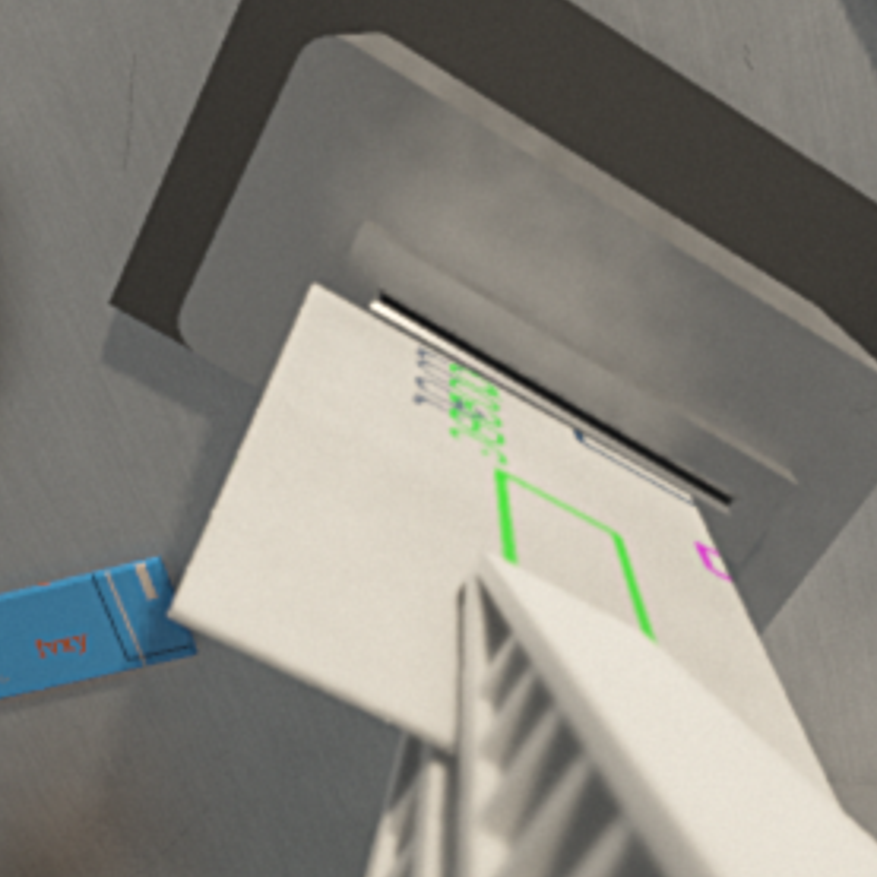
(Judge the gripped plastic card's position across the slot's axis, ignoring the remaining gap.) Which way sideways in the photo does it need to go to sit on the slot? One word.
right
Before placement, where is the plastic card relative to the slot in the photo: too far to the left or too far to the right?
It's too far to the left.
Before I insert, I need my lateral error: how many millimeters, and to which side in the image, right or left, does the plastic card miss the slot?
6.7 mm, left
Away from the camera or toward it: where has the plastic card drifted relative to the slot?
Toward it
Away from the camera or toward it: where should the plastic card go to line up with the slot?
Away from it
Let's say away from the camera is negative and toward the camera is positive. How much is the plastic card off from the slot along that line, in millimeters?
+4.4 mm
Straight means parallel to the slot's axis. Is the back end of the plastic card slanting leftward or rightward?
It slants rightward.
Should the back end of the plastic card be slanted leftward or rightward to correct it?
It should be slanted leftward.
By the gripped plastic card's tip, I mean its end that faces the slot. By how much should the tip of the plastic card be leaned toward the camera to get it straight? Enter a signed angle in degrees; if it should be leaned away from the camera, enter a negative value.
-2°
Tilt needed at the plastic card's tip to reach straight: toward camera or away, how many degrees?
Away, 2°
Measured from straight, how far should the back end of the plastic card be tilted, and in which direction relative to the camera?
2°, toward the camera
